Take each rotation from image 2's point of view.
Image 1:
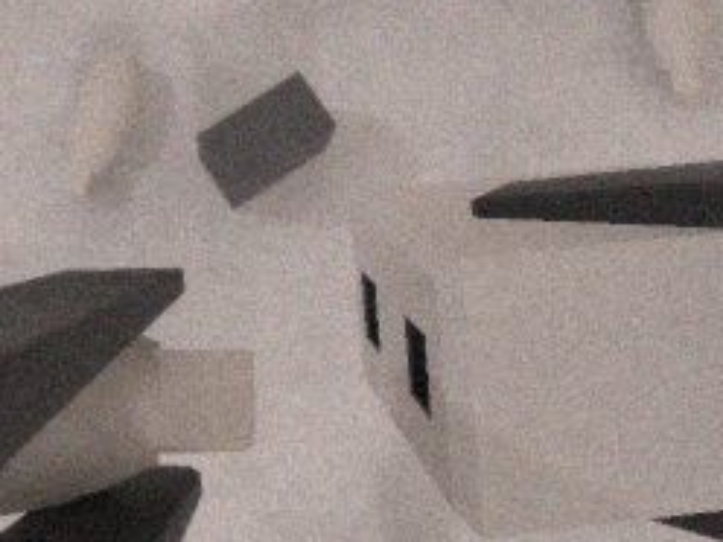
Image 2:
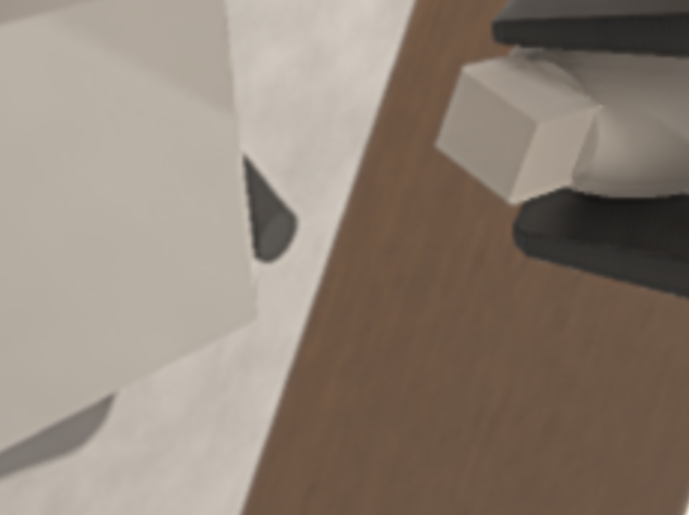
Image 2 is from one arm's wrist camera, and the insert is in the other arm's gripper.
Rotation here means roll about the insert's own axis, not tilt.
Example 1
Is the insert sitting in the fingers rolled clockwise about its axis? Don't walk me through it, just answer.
Yes
